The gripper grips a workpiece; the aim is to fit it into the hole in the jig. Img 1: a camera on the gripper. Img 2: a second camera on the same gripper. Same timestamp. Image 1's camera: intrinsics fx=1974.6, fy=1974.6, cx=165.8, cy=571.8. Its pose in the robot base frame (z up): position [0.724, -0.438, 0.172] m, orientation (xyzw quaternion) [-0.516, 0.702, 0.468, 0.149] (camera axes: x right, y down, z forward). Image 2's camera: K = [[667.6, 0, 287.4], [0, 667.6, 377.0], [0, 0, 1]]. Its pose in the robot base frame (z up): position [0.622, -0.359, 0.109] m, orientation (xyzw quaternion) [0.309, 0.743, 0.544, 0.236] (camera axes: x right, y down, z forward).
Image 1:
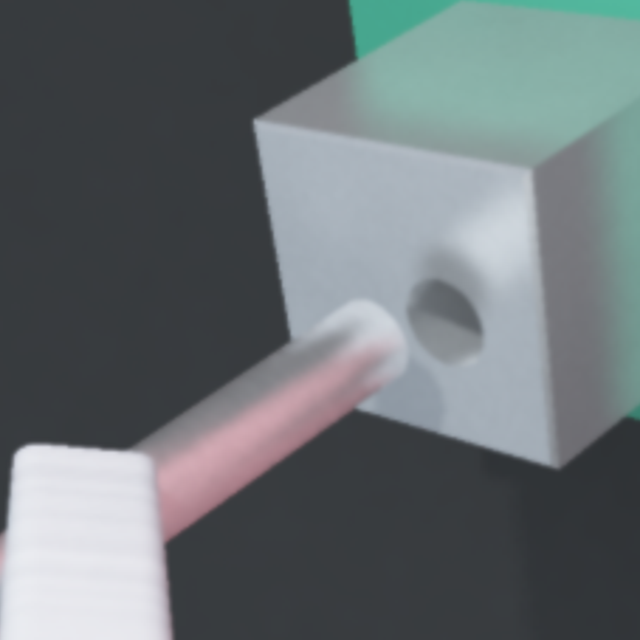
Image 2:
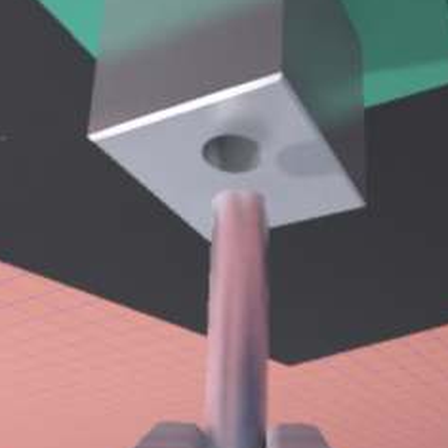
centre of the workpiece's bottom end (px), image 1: (373, 340)
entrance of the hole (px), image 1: (444, 323)
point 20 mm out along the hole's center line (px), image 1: (296, 427)
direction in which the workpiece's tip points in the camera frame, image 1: [0.70, -0.51, 0.50]
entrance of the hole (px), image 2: (232, 154)
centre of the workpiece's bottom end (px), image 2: (240, 204)
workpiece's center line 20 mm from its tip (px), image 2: (238, 338)
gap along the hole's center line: 5.8 mm
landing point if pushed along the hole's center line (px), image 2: (242, 168)
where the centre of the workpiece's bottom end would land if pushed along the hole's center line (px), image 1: (413, 311)
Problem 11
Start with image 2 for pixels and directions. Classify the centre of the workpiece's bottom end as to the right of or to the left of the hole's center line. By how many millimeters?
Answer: 1.4 mm right
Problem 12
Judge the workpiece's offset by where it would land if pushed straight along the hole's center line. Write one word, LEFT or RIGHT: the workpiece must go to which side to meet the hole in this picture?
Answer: LEFT
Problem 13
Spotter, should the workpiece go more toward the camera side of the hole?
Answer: Yes
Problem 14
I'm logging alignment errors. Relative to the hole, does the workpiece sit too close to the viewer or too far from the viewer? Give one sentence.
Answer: It sits too far from the viewer.
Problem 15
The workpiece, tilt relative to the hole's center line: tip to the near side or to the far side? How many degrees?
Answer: 1° to the near side
